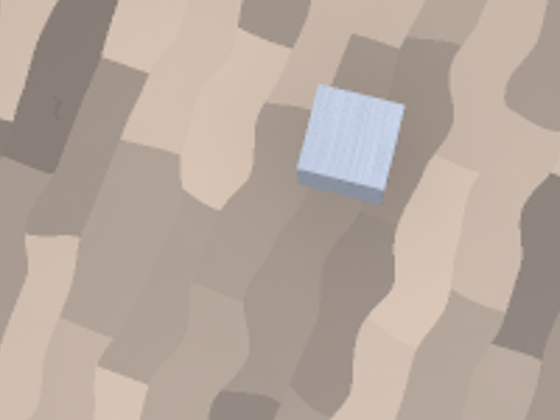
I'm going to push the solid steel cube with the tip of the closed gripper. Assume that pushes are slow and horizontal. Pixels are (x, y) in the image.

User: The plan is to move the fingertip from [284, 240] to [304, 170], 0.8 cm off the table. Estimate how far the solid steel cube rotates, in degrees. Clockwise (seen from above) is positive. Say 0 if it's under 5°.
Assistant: 30

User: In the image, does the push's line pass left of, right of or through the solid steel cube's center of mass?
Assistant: Left of it
